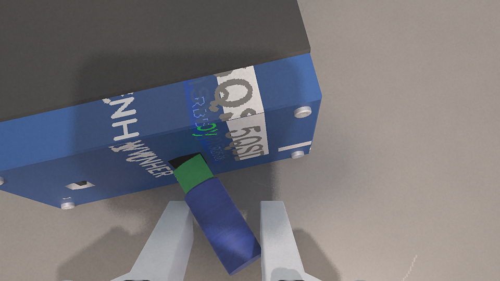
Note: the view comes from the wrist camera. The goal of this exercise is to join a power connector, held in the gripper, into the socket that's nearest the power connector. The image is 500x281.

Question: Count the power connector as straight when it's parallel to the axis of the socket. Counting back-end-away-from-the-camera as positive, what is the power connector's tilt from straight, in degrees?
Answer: -4 degrees
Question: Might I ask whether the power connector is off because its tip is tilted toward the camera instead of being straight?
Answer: No
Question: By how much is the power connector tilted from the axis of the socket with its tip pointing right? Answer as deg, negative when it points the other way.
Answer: -20
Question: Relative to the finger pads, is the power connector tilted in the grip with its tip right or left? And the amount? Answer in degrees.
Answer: 32 degrees left
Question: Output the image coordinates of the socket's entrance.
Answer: [187, 161]
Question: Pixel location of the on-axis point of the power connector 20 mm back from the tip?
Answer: [218, 217]
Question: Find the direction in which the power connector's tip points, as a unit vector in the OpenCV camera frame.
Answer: [-0.53, -0.79, 0.30]
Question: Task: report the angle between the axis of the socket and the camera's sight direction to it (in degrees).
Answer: 73
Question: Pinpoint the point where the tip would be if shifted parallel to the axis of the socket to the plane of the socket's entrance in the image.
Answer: [187, 161]
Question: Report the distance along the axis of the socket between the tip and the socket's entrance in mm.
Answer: 2.1 mm
